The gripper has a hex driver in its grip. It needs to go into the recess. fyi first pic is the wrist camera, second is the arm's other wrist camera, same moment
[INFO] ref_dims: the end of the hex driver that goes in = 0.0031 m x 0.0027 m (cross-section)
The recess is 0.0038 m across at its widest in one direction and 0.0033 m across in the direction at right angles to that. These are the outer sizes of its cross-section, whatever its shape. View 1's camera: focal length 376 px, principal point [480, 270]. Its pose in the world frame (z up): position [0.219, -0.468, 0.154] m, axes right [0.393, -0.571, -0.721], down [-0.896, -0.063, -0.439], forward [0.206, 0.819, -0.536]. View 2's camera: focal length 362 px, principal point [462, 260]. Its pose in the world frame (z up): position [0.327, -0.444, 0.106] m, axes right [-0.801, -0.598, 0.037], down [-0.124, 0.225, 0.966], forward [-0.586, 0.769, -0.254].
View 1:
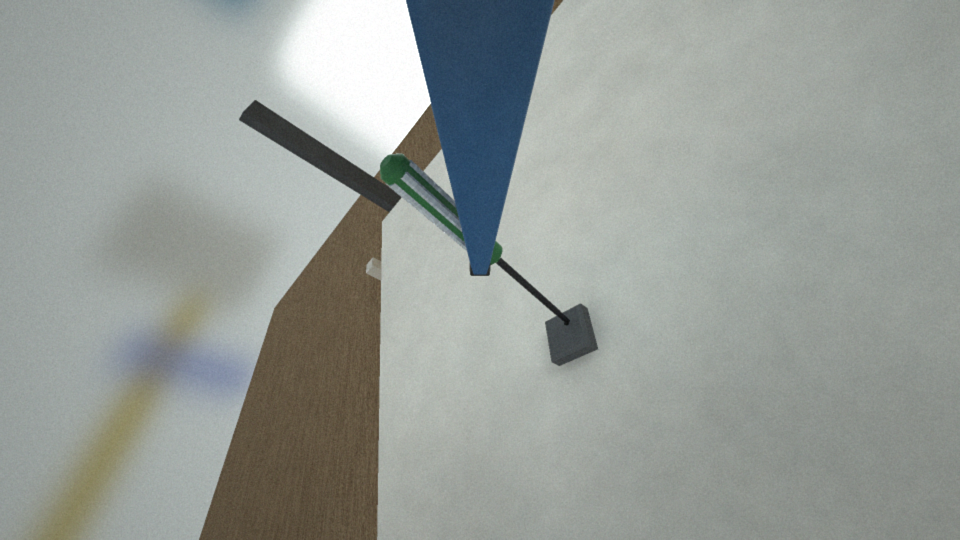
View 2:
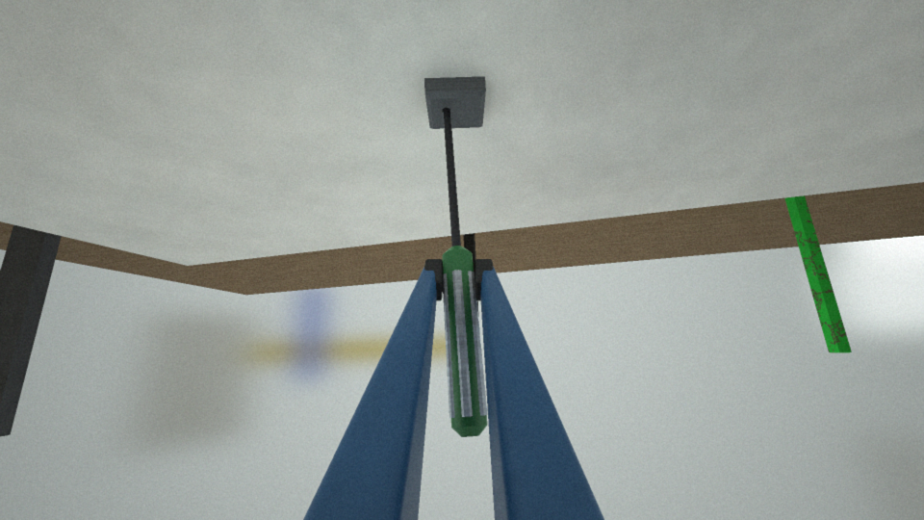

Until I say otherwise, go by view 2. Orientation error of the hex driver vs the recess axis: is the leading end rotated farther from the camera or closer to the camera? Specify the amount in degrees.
9 degrees farther
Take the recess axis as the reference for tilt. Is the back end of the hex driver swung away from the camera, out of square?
No
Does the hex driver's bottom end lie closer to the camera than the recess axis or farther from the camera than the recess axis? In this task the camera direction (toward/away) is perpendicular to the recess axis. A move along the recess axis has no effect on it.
closer
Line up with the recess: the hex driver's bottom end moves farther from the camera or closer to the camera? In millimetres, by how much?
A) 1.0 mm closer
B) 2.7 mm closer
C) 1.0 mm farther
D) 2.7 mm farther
C
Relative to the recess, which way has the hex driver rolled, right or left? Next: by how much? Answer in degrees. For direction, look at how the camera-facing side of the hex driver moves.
Can't tell exactly from this view: somewhere between 30 degrees left and 12 degrees right. I'd look again from closer, or from another side.
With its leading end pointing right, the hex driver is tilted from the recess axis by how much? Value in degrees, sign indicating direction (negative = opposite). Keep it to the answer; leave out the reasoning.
-2
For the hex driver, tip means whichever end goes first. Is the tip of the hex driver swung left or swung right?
It's swung left.
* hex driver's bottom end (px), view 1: [567, 321]
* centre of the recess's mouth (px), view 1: [566, 322]
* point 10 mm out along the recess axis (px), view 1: [554, 314]
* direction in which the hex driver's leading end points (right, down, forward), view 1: [0.60, 0.48, 0.64]
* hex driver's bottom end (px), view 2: [446, 110]
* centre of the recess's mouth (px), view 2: [446, 110]
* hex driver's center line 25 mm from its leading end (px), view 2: [450, 159]
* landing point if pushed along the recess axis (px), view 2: [446, 108]
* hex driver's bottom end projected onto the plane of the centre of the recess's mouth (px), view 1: [568, 321]
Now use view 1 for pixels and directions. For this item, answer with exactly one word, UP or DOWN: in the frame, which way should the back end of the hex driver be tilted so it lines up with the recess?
DOWN
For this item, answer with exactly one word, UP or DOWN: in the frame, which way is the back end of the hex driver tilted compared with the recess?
UP
